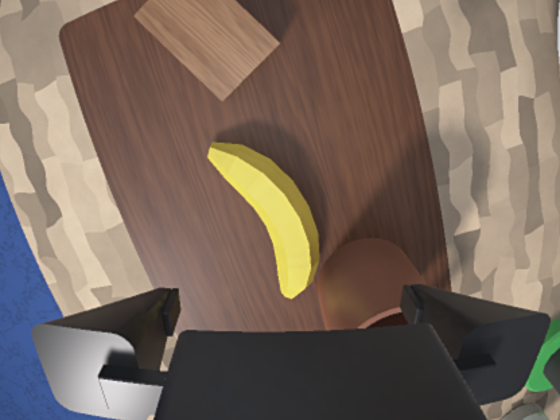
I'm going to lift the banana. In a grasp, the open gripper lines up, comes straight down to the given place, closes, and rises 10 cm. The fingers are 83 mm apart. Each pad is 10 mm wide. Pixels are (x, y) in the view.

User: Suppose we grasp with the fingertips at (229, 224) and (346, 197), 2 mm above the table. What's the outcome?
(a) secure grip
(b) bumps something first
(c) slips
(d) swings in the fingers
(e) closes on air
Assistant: a
